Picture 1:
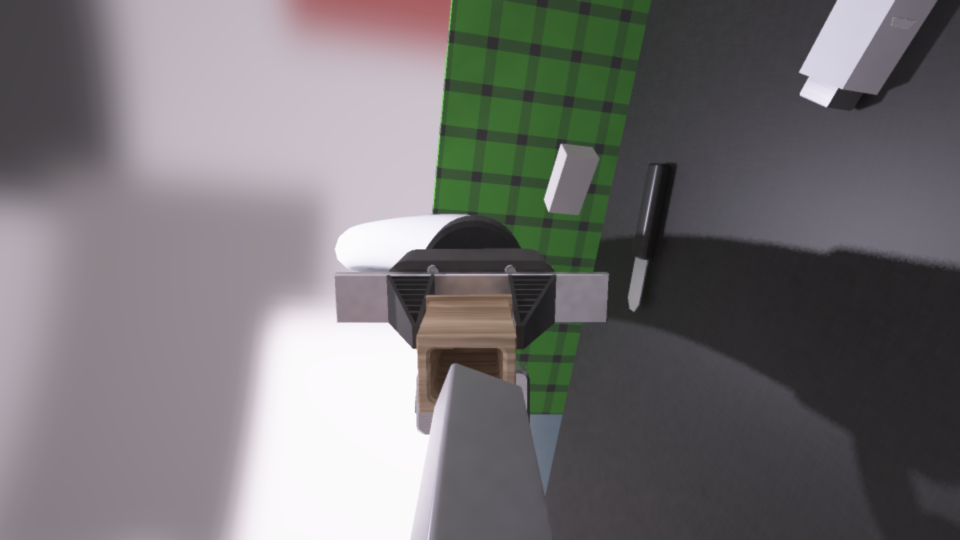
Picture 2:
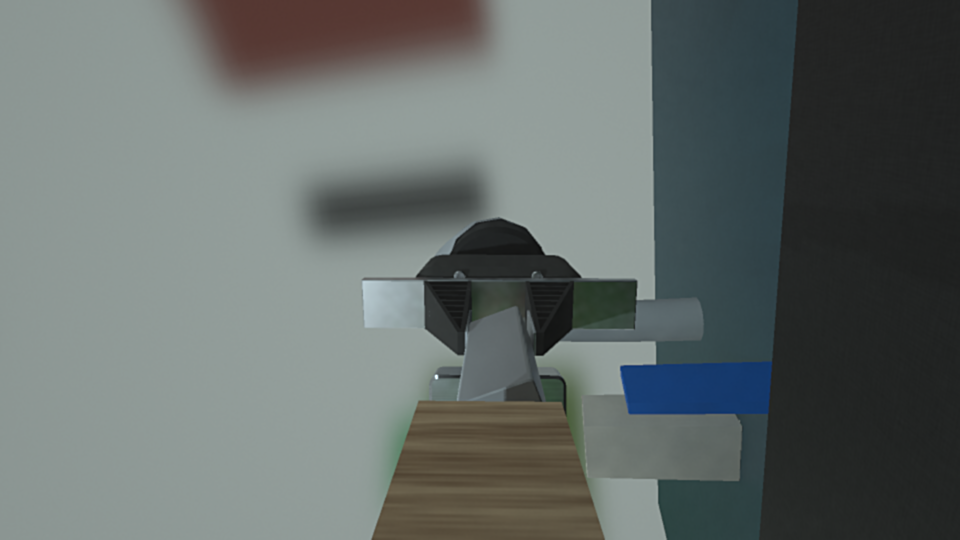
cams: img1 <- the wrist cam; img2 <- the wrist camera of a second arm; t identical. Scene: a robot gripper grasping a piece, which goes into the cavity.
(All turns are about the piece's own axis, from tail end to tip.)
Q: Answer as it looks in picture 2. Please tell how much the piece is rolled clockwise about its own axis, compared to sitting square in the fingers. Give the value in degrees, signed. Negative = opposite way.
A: -21

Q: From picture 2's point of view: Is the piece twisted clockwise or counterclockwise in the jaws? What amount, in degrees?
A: Counterclockwise, 21°

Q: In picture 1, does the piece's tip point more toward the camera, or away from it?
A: Away

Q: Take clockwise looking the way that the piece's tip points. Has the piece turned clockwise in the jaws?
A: Yes
